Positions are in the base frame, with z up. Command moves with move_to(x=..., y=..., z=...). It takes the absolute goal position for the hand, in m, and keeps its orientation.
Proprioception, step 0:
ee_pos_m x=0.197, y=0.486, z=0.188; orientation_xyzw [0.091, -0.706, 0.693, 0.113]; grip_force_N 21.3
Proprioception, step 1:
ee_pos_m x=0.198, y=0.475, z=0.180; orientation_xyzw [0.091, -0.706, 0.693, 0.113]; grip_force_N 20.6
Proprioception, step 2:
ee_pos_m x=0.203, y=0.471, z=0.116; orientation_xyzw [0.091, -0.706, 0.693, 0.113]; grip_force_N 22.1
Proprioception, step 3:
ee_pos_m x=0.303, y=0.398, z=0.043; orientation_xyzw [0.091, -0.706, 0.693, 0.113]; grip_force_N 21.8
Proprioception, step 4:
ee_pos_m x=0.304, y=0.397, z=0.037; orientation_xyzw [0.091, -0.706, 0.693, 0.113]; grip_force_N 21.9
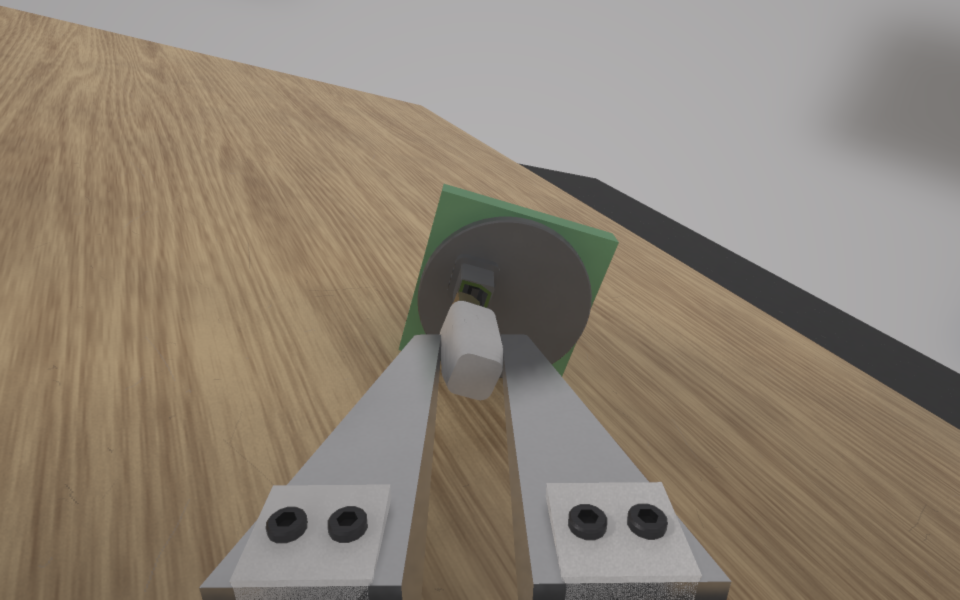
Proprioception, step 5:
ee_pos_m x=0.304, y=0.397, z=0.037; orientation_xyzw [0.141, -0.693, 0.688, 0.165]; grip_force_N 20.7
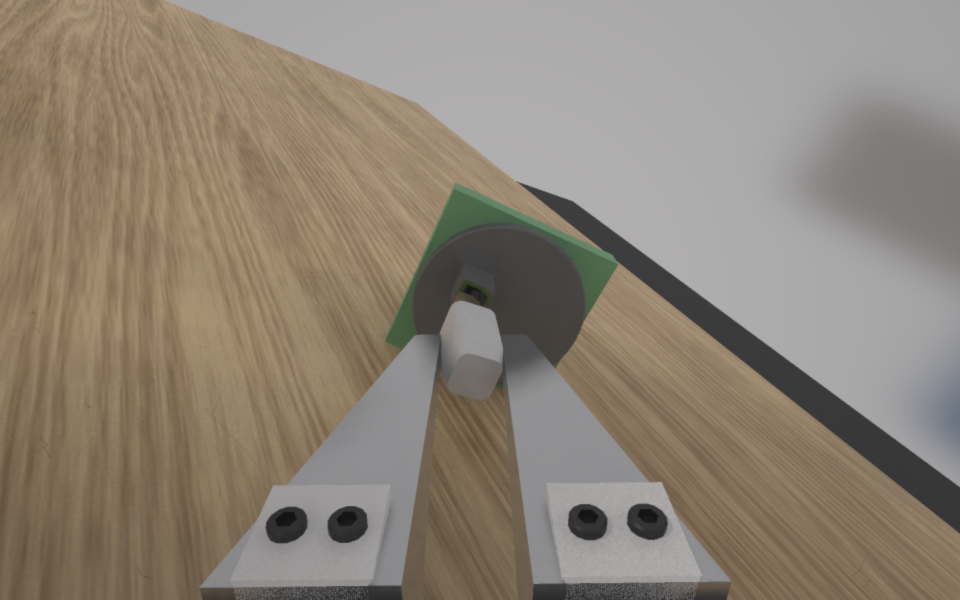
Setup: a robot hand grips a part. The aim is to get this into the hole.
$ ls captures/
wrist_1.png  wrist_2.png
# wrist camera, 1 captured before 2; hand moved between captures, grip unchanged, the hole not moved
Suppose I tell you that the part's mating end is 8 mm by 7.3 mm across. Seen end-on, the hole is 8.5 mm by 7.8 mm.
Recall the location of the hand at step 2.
x=0.203, y=0.471, z=0.116
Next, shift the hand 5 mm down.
move_to(x=0.304, y=0.397, z=0.032)
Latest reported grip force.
20.7 N
